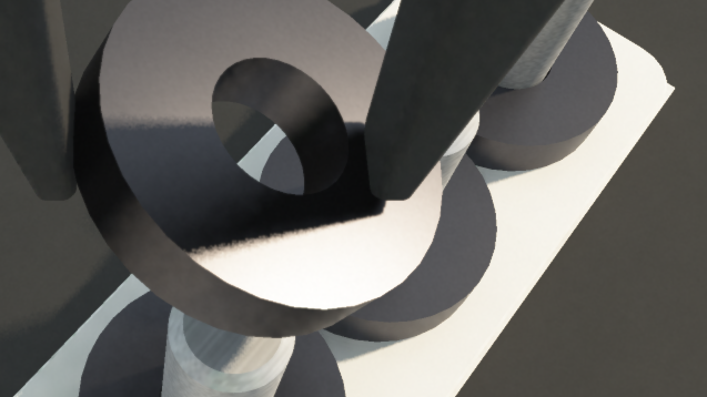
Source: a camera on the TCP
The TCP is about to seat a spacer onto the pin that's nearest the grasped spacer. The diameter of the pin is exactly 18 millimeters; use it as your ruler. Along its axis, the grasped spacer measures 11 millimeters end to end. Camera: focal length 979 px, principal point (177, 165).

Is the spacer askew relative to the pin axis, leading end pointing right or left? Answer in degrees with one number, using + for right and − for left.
-21
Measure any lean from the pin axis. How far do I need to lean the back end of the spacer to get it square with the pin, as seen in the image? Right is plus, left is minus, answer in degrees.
-21°
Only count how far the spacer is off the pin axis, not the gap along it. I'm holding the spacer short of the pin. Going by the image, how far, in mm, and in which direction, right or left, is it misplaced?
3.6 mm, left
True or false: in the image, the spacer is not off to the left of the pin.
False
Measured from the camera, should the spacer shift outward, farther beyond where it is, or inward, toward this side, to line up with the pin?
Inward
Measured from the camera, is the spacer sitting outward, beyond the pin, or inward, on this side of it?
Outward
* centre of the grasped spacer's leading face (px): (240, 164)
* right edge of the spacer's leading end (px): (391, 235)
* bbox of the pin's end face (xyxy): [183, 278, 282, 373]
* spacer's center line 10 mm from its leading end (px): (279, 126)
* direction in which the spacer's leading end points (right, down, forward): [-0.41, 0.45, 0.79]
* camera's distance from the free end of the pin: 13.8 cm
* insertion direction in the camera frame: [-0.04, 0.50, 0.87]
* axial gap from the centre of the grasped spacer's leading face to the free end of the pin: 20.6 mm
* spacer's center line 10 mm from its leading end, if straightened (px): (249, 122)
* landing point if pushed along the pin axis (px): (226, 234)
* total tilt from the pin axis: 22°
